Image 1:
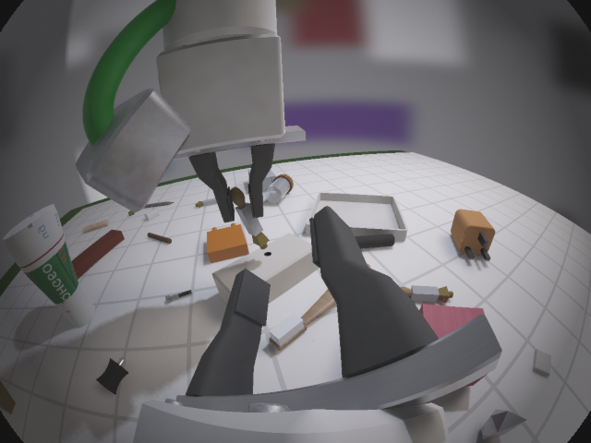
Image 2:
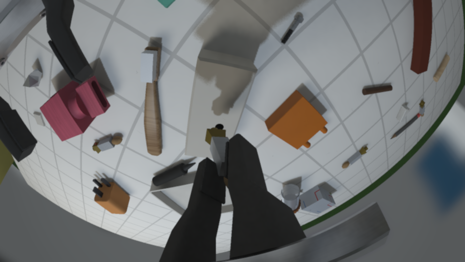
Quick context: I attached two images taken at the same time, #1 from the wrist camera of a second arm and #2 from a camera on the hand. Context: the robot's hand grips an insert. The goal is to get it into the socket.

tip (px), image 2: x=213, y=131
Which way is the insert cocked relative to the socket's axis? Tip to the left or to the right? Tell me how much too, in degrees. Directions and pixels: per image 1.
16° right
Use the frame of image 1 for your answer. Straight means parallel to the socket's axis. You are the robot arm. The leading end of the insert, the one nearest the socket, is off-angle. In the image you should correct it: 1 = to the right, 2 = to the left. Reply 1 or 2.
2
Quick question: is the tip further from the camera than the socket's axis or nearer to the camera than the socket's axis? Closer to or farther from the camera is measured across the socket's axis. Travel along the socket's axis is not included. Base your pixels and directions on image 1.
nearer
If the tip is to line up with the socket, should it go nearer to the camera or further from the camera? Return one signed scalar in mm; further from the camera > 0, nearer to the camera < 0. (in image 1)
7.3
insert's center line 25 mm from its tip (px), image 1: x=250, y=220
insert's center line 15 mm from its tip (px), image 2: x=218, y=143
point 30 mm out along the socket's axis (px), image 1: x=262, y=222
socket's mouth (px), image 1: x=267, y=254
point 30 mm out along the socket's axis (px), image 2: x=221, y=158
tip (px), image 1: x=264, y=247
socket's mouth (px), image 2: x=219, y=127
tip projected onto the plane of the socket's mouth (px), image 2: x=213, y=120
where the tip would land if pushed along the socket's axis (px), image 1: x=266, y=259
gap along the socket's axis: 12.3 mm
